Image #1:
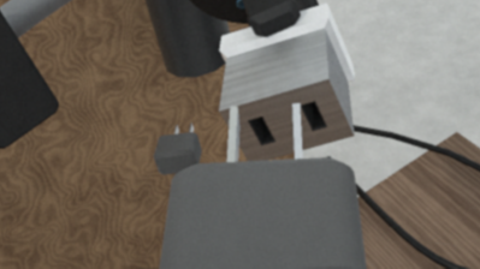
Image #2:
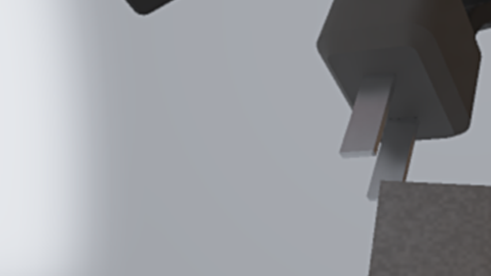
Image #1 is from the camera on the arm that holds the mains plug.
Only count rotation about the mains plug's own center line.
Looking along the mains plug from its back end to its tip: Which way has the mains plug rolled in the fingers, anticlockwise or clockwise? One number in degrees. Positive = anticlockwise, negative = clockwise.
4

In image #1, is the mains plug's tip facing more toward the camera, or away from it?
away

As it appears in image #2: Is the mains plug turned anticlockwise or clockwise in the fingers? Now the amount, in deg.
4° clockwise
